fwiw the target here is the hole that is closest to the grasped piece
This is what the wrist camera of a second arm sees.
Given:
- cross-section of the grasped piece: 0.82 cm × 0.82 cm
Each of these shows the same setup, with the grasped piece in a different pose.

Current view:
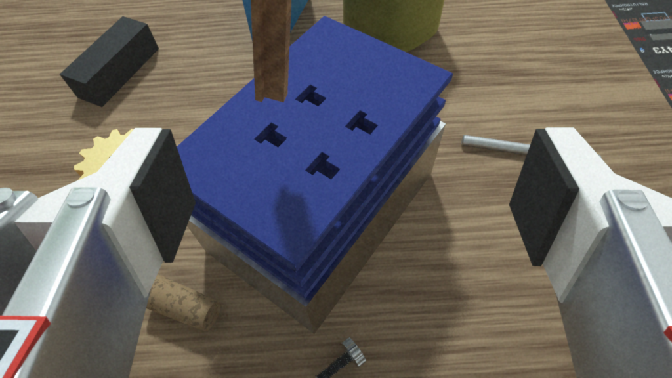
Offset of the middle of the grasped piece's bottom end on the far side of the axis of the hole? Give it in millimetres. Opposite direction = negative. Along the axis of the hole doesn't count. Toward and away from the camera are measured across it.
-4

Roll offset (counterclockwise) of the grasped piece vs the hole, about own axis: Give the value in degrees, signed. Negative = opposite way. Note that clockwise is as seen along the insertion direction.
22

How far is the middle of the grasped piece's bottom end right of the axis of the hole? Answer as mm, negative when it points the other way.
3

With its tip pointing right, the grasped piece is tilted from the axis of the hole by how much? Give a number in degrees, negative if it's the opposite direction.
-9
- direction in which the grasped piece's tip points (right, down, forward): [-0.12, 0.54, 0.83]

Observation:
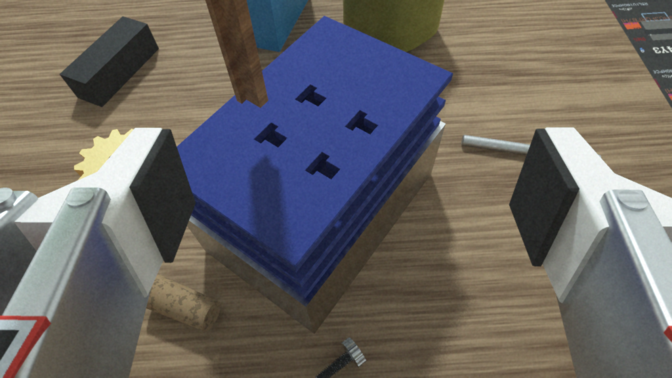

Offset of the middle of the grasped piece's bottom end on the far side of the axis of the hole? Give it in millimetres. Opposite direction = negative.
3

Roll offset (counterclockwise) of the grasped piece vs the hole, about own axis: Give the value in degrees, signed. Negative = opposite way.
0

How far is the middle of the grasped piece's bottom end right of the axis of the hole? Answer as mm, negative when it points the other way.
-3

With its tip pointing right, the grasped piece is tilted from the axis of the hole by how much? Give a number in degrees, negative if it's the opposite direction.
-1

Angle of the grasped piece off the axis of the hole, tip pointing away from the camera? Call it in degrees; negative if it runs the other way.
2
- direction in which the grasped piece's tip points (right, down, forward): [0.01, 0.49, 0.87]
